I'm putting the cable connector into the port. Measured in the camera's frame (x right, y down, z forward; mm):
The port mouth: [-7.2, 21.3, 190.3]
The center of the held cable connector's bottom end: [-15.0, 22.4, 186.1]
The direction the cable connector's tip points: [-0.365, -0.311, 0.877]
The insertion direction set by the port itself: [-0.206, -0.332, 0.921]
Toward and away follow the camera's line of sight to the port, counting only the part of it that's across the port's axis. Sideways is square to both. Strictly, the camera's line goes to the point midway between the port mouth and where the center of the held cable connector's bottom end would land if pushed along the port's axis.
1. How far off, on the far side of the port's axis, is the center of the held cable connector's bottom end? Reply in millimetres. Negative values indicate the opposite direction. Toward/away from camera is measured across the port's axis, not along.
-2.7

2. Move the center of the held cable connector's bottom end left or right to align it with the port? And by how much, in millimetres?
8.1 mm right

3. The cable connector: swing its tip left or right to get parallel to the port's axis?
Right
